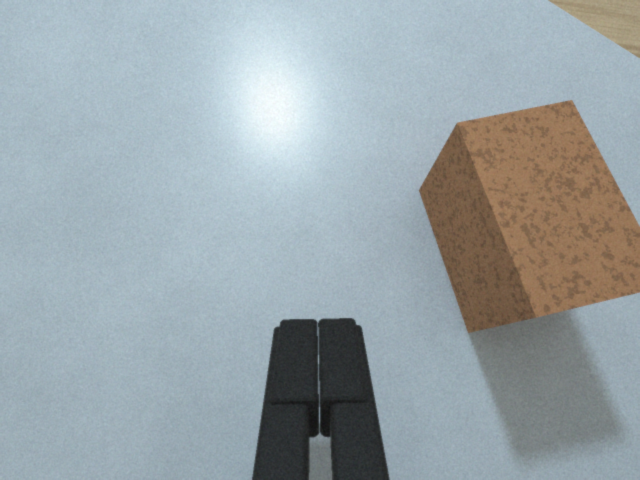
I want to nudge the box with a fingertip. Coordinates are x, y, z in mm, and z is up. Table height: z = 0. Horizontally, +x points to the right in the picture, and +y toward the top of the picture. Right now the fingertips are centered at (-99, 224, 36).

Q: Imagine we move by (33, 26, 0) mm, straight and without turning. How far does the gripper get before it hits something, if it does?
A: All the way

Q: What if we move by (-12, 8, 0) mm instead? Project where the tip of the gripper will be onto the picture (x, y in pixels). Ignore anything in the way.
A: (278, 309)

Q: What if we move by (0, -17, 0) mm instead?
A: (316, 395)

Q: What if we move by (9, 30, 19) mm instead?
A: (349, 222)

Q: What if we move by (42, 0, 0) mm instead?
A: (454, 335)
